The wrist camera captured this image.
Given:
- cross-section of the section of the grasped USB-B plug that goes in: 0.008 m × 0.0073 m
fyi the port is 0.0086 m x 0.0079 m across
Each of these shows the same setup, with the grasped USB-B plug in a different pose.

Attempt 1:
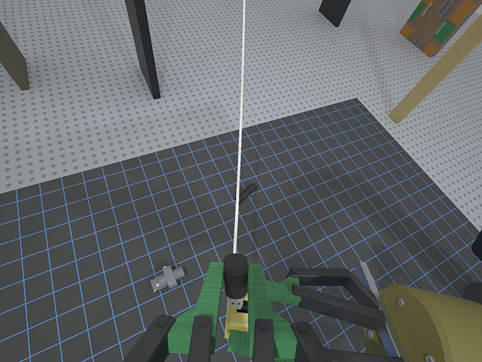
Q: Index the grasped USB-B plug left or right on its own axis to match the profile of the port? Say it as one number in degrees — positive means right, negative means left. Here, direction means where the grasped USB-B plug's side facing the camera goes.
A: 0
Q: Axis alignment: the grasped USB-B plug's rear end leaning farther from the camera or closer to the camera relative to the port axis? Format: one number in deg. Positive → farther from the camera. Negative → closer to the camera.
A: -3
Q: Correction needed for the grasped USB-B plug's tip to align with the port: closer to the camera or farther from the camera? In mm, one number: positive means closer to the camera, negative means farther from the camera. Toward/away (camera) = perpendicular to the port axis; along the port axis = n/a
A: -1.5

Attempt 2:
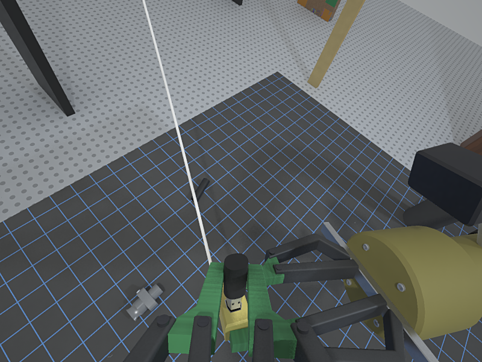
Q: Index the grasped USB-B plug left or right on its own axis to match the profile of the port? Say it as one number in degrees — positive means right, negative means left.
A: 0
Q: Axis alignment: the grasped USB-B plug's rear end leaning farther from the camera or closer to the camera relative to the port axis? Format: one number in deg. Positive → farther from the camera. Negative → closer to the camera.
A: 0
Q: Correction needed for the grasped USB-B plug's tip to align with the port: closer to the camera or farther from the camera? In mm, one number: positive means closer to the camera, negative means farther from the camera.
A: 0.0

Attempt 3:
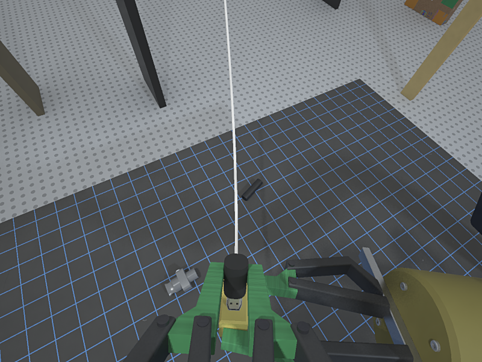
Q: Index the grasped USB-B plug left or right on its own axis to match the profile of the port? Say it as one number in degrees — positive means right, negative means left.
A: 0
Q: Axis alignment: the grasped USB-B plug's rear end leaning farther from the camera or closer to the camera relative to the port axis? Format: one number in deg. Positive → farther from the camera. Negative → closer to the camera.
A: 0
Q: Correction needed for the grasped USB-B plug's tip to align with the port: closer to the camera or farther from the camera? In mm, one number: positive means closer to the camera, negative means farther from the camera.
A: 0.0

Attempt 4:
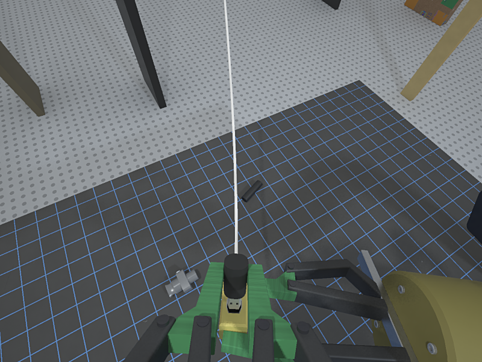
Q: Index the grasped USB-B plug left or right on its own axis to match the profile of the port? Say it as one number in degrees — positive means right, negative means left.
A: 0
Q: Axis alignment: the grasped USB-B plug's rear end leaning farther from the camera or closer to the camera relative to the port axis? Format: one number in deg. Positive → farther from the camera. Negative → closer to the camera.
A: 0
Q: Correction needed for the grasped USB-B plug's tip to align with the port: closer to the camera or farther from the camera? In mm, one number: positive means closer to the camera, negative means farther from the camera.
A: -0.3

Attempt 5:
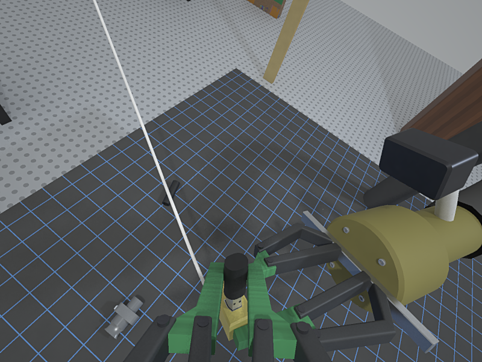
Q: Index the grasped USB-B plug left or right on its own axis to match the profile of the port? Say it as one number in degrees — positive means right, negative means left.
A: 0
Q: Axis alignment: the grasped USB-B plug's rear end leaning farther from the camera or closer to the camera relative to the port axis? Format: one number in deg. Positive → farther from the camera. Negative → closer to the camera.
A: 0
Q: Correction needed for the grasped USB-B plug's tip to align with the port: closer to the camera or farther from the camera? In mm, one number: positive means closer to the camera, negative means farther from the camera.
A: -0.2

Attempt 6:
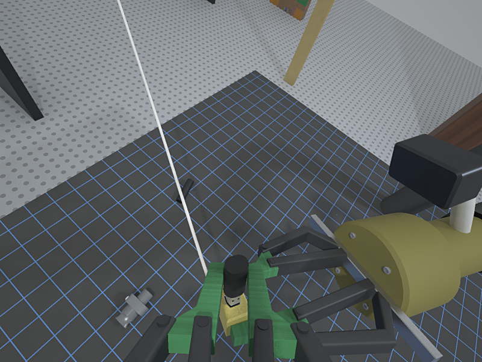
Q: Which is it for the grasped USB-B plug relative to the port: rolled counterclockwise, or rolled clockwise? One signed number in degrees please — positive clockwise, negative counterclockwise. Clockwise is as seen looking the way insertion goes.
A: -1
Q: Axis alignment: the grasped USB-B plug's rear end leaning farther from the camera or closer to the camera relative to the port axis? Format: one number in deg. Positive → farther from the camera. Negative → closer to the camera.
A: -6
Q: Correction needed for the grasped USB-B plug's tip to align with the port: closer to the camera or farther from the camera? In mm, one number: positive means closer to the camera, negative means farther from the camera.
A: -0.2

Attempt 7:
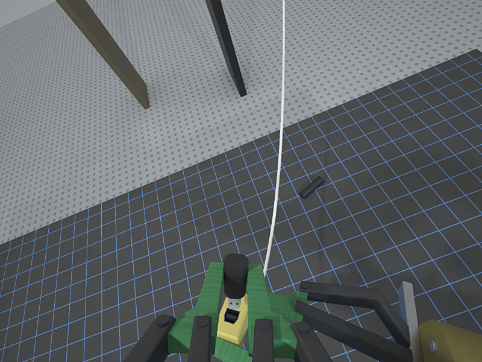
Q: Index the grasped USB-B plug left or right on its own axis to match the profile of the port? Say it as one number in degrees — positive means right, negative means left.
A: -18
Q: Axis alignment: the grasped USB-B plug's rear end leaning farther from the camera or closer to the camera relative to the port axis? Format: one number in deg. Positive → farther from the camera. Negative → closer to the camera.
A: 1
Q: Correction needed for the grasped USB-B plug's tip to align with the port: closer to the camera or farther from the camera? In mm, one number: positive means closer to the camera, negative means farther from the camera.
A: 0.7

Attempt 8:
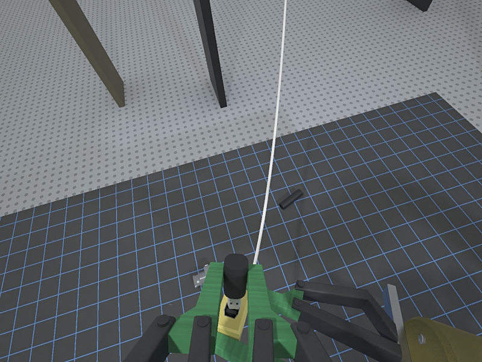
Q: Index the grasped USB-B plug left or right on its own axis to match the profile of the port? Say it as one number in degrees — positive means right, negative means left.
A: -14
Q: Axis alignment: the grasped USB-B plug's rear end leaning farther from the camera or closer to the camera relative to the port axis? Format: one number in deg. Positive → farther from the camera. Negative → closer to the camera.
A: 0
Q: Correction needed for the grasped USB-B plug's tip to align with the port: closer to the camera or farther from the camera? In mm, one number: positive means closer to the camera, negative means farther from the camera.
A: 0.1
